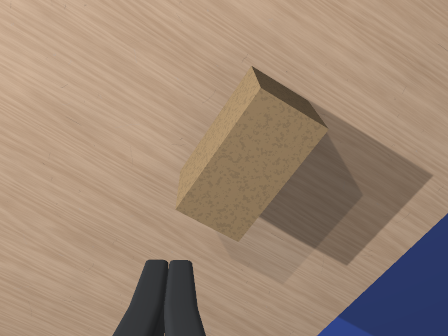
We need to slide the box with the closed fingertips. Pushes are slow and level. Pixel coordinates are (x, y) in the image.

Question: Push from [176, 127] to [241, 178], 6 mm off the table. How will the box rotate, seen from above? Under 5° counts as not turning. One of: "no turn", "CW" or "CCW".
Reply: CCW
